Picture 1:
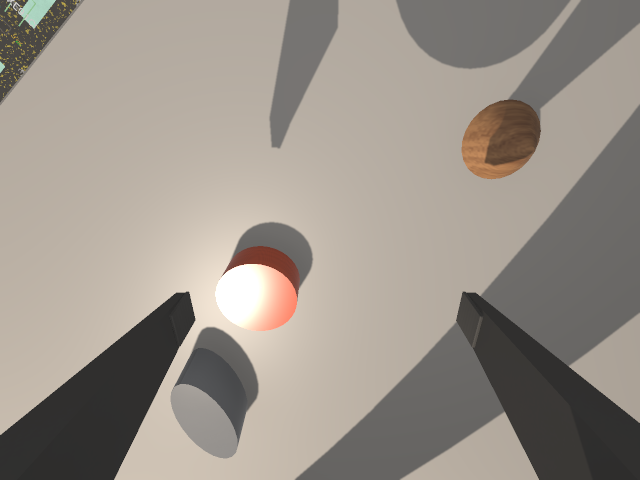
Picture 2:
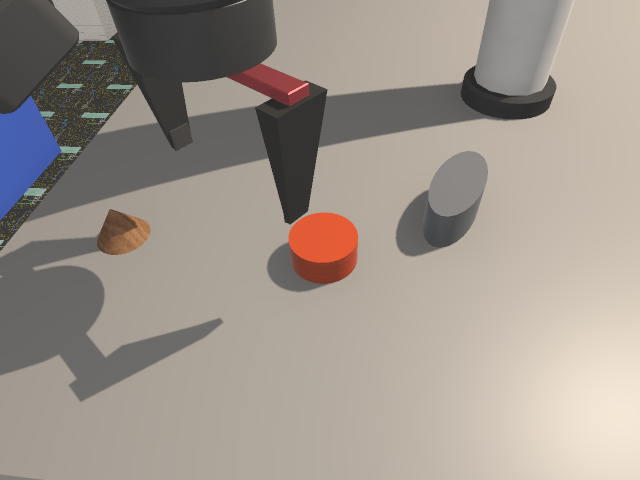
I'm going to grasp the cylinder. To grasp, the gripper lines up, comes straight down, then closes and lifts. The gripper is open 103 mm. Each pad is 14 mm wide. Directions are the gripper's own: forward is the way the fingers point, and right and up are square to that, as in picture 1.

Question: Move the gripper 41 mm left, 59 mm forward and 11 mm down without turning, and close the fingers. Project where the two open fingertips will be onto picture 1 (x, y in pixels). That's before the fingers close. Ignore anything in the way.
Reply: [166, 259] and [343, 259]

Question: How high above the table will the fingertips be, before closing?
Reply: 14 mm

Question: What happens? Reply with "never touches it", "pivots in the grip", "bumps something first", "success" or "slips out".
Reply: slips out

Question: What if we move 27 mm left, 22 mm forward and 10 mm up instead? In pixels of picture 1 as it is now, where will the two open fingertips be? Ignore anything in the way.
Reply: [147, 256] and [381, 256]

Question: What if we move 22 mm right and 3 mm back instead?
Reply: [248, 310] and [522, 311]
